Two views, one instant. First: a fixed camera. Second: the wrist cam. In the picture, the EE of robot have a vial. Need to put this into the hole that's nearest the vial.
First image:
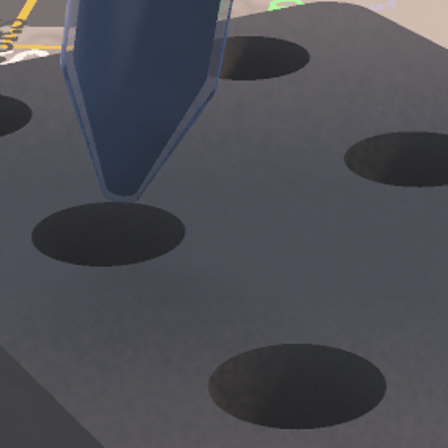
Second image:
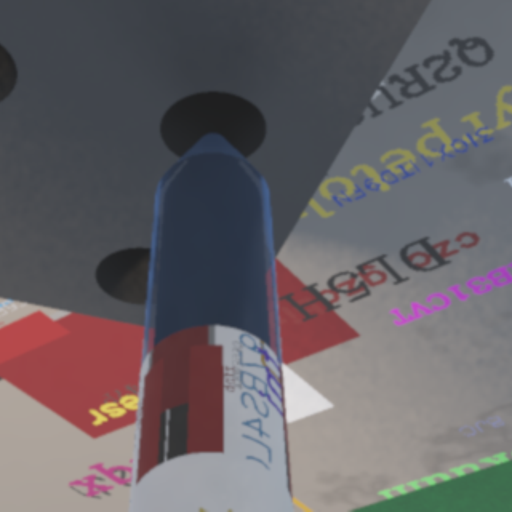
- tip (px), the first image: (120, 193)
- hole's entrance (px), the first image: (108, 233)
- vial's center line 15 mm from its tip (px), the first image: (139, 68)
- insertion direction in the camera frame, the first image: [0.02, 0.82, 0.57]
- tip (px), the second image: (212, 144)
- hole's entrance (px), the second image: (213, 129)
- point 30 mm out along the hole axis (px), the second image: (213, 286)
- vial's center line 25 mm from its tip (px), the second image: (212, 246)
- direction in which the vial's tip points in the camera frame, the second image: [0.02, -0.46, 0.89]
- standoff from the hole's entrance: 5.2 mm
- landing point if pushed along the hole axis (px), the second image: (212, 120)
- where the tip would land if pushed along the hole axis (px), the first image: (123, 238)
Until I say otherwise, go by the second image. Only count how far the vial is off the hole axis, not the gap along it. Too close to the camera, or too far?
Too close.
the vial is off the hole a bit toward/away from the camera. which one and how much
toward, 2.2 mm
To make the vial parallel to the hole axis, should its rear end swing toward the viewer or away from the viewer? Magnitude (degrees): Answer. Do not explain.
14 degrees away
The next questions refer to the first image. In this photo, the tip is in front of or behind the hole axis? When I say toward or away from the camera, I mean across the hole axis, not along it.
in front
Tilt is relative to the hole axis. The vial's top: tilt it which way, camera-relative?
Away from the camera.
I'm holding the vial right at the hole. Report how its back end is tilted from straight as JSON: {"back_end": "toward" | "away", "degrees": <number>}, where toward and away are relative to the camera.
{"back_end": "toward", "degrees": 10}
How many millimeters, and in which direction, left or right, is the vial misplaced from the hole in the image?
1.6 mm, right
